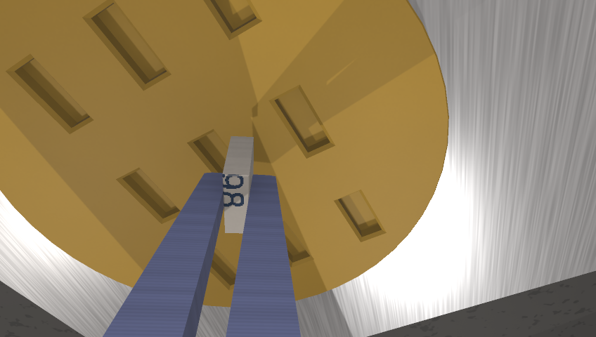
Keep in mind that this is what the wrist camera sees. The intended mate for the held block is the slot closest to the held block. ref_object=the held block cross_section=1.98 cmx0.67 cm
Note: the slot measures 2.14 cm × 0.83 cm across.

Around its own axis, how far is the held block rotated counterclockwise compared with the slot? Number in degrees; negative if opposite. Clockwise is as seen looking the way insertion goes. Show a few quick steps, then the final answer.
Across its leading end, its midline runs from (231, 163) to (253, 164)
Matched to the slot, that would run from (233, 168) to (251, 159)
So it's rolled about 33° clockwise
Answer: -33
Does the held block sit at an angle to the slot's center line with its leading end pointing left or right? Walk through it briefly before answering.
Leading end at (242, 164)
20 mm back along its center line: (236, 204)
If it were straight, that would be at (231, 206)
The difference has a component of 4.2 px right
At about 3.8 px/mm, that's 4.2 / 3.8 = 1.1 mm
Its rear end leans asin(1.1 / 20) = 3° that way, so its leading end points left
Answer: left
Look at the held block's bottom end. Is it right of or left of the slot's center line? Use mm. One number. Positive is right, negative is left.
6.4
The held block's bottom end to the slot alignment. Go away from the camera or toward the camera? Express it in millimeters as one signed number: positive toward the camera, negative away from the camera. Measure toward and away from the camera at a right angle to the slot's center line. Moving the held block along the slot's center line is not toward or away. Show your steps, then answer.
Leading end at (242, 164), slot at (221, 163)
Gap along the axis ≈ 7.5 mm
Pushed straight in, it lands at (246, 151)
Its miss has a component of 18.2 px toward the camera
Scale that way ≈ 2.48 px/mm
Offset = 18.2 / 2.48 = 7.3 mm
Answer: -7.3
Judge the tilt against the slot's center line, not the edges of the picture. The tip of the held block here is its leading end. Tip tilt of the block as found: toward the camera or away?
As found, the tip is tilted 3° away from the camera.
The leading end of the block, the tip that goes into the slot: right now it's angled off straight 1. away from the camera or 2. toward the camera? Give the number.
1
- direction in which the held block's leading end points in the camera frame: [-0.06, -0.53, 0.85]
